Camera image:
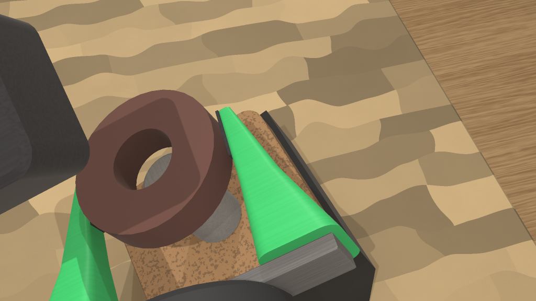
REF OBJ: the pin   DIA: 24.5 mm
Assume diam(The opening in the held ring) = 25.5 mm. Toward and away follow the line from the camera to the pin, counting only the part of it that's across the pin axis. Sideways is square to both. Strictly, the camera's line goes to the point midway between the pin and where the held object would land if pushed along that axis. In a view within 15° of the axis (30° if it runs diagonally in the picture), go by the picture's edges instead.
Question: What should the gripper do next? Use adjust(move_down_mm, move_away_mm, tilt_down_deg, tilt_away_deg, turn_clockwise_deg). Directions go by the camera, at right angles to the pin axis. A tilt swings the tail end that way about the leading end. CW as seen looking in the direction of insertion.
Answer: adjust(-0.1, -0.3, 0, 0, 0)
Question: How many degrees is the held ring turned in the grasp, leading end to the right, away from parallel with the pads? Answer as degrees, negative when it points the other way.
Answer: 0
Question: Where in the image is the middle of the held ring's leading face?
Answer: [164, 175]
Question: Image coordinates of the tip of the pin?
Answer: [167, 177]
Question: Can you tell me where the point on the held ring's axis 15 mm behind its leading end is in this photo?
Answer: [143, 159]
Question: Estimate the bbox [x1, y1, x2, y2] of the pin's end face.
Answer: [144, 154, 189, 201]
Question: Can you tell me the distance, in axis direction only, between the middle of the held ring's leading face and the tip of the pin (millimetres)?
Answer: 1.7 mm
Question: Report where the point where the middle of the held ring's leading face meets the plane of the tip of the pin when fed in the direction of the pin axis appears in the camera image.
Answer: [166, 177]
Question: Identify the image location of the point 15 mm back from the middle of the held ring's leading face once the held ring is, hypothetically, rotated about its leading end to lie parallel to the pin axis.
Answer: [143, 159]
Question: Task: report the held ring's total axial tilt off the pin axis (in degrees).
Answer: 0°
